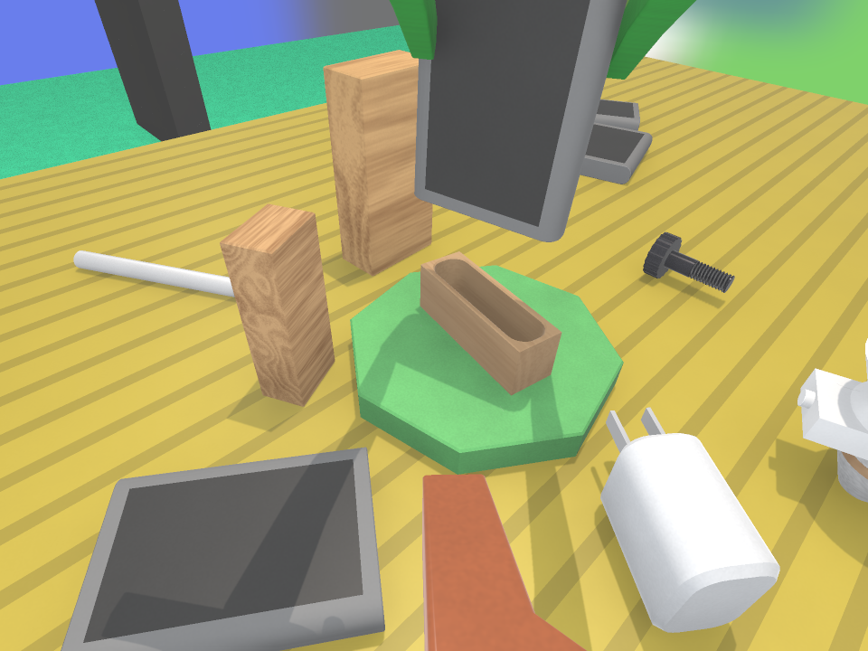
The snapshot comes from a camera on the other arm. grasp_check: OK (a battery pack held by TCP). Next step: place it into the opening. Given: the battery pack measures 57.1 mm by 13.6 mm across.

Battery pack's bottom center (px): (486, 211)
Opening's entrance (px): (485, 295)
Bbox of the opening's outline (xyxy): [435, 258, 544, 339]
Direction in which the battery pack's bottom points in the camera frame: [-0.05, 0.73, 0.68]
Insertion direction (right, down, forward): [-0.03, 0.76, 0.65]
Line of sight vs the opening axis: 53°
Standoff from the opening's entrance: 3.39 cm
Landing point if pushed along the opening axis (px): (477, 288)
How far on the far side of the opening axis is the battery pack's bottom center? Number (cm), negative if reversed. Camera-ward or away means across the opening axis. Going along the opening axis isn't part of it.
0.38
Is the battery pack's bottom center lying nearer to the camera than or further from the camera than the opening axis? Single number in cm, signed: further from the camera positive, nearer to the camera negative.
0.38
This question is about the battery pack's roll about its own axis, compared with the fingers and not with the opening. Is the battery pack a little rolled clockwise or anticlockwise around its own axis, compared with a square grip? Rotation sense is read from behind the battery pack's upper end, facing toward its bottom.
Clockwise
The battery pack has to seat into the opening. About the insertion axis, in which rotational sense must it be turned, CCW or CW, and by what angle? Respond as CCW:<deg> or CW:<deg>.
CW:26
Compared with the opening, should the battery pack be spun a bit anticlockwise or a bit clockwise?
clockwise
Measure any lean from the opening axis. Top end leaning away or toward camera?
toward
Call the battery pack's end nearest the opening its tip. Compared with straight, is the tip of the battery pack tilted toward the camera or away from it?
The tip is tilted 2° away from the camera.
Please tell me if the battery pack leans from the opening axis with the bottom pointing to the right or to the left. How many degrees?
2° left
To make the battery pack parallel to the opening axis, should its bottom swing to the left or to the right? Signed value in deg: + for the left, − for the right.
-2
